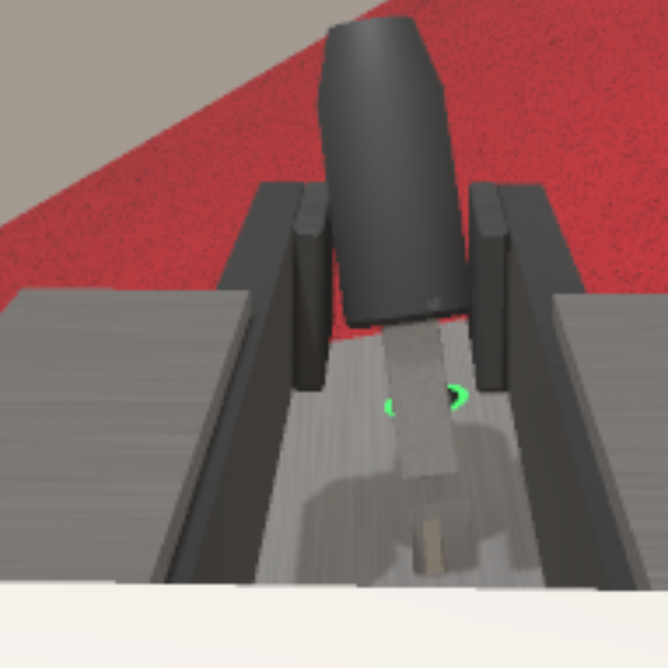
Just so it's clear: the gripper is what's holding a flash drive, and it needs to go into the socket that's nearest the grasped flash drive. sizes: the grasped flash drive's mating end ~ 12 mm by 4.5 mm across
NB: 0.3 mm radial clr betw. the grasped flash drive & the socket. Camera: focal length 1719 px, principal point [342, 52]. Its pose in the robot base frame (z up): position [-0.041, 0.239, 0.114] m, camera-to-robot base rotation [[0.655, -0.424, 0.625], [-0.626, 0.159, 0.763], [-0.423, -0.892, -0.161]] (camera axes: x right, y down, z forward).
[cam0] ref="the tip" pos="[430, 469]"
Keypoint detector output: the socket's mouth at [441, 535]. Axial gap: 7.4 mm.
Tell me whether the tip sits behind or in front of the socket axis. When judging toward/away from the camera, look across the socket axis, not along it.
in front

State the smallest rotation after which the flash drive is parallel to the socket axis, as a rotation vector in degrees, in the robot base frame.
[11, -14, -5]

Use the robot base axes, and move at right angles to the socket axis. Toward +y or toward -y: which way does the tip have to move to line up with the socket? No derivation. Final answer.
+y

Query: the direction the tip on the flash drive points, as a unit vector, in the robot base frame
[-0.41, -0.02, -0.91]

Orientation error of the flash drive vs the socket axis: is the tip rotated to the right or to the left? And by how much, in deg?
3° left

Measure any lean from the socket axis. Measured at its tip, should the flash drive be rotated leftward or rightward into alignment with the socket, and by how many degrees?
Rightward, 3°

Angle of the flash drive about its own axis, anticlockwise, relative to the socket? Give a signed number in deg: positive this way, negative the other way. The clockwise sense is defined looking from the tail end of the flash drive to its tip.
0

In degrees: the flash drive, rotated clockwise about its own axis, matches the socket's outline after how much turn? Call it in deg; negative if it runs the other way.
0

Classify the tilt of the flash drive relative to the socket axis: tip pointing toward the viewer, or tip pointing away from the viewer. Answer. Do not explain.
toward

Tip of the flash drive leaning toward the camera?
Yes
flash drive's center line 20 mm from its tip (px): [397, 222]
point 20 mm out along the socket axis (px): [400, 309]
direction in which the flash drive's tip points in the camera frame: [0.13, 0.98, -0.13]
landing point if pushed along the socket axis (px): [445, 553]
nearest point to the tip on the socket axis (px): [426, 453]
